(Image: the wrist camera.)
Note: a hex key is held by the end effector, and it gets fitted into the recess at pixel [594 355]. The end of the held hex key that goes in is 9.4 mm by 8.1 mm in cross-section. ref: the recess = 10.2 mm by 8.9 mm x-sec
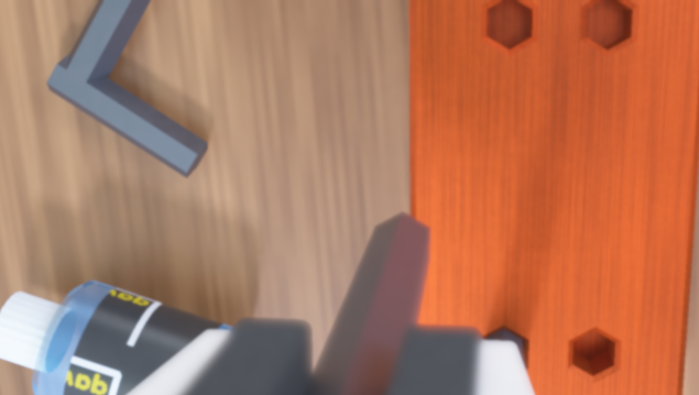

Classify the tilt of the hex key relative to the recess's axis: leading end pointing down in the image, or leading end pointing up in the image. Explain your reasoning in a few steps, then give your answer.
Leading end at [403, 241]
50 mm back along its center line: [363, 372]
If it were straight, that would be at [363, 356]
The difference has a component of 16.8 px down in the image
At about 9.52 px/mm, that's 16.8 / 9.52 = 1.8 mm
Its back end leans asin(1.8 / 50) = 2° that way, so its leading end points up in the image
=> up
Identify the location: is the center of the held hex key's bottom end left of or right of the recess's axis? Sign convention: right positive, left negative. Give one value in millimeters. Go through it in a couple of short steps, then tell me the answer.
Leading end at [403, 241], recess at [594, 355]
Gap along the axis ≈ 54.4 mm
Pushed straight in, it lands at [424, 180]
Its miss has a component of 173.8 px left
Scale that way ≈ 4.89 px/mm
Offset = 173.8 / 4.89 = 35.5 mm
=> -35.5
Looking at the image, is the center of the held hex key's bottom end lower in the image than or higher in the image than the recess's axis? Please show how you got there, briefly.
Leading end at [403, 241], recess at [594, 355]
Gap along the axis ≈ 54.4 mm
Pushed straight in, it lands at [424, 180]
Its miss has a component of 172.9 px up in the image
Scale that way ≈ 4.71 px/mm
Offset = 172.9 / 4.71 = 36.7 mm
=> higher
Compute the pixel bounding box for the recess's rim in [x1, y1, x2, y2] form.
[572, 333, 616, 377]
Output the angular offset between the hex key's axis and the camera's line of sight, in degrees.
16 degrees
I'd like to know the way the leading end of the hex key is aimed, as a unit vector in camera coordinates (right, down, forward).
[0.05, -0.28, 0.96]
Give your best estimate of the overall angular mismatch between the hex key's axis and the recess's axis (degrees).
2 degrees
